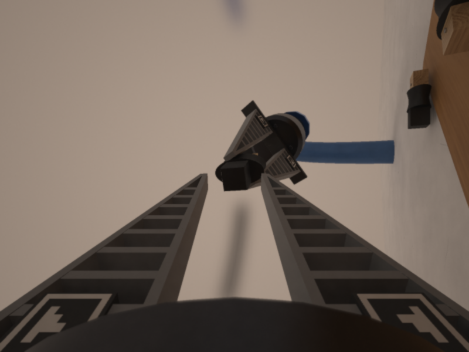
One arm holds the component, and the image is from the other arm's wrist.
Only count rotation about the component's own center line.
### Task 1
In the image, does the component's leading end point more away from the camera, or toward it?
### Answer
Toward

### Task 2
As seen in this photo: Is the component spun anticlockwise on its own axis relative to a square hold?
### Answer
No

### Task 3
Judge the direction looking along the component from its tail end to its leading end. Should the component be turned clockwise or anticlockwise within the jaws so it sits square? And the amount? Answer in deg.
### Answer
Clockwise, 30 degrees

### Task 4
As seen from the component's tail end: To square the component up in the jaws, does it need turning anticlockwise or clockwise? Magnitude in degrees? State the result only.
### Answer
Clockwise, 30 degrees
